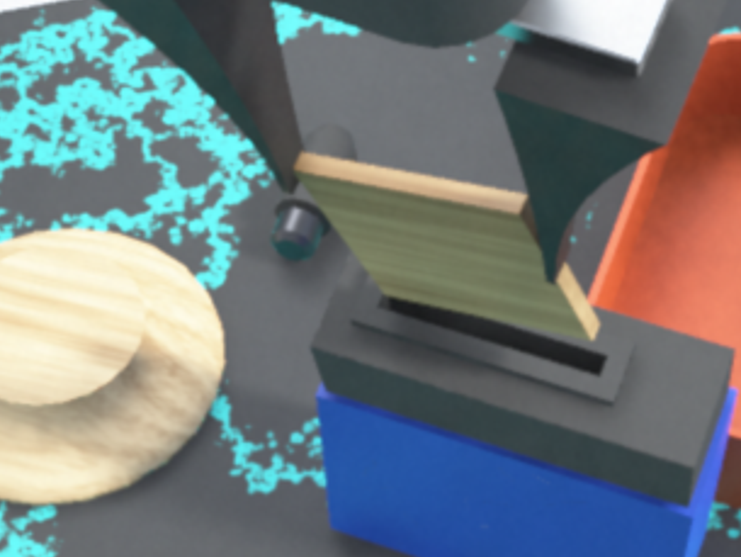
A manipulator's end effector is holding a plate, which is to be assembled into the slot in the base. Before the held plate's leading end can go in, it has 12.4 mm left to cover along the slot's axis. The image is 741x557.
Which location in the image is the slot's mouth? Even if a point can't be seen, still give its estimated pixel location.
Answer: [491, 331]
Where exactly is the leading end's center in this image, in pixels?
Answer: [489, 309]
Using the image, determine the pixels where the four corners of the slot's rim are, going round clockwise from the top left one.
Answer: [385, 286], [608, 355], [600, 377], [376, 307]
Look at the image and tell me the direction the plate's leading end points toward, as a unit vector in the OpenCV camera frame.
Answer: [0.32, 0.41, 0.85]
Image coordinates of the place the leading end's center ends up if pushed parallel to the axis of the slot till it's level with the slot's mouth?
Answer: [492, 329]
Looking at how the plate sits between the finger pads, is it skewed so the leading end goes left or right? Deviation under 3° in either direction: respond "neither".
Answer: Right
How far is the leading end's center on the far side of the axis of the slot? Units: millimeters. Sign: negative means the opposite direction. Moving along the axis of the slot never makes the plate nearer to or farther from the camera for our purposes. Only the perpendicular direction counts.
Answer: 0.4
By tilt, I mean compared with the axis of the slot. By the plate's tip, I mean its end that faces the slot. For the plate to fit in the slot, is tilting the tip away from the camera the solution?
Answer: Yes
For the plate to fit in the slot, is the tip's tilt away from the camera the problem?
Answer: No
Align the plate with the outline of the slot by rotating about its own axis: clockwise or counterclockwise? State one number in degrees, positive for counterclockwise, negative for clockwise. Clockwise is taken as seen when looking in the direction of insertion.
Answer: 2
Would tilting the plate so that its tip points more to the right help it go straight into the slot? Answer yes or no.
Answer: no
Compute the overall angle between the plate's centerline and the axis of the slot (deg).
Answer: 16°
